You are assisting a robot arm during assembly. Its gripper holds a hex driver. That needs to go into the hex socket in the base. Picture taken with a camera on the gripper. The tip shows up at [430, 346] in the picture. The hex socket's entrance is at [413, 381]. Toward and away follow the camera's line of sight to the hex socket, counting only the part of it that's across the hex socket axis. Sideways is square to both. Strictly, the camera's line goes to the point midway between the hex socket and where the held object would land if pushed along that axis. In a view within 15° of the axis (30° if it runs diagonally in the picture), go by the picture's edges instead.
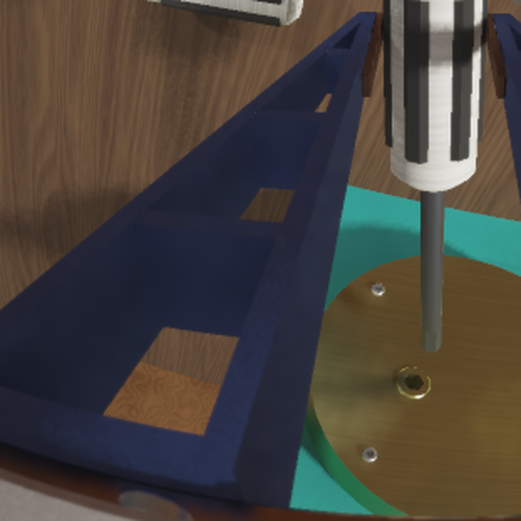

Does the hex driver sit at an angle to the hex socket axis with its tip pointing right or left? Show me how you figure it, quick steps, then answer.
Tip at [430, 346]
50 mm back along its center line: [432, 217]
If it were straight, that would be at [495, 251]
The difference has a component of 72.3 px left
At about 3.97 px/mm, that's 72.3 / 3.97 = 18.2 mm
Its rear end leans asin(18.2 / 50) = 21° that way, so its tip points right
=> Right
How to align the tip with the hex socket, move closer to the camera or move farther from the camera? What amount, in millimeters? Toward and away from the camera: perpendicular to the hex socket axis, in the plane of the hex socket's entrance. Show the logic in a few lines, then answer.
Tip at [430, 346], hex socket at [413, 381]
Gap along the axis ≈ 12.0 mm
Pushed straight in, it lands at [418, 364]
Its miss has a component of 17.2 px farther from the camera
Scale that way ≈ 2.67 px/mm
Offset = 17.2 / 2.67 = 6.4 mm
=> Closer, 6.4 mm
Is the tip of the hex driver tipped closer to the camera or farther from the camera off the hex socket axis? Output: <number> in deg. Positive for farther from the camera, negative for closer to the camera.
-2
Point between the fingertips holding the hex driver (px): [434, 22]
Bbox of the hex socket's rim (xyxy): [404, 373, 423, 390]
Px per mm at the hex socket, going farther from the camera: 2.7
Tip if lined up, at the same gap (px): [426, 365]
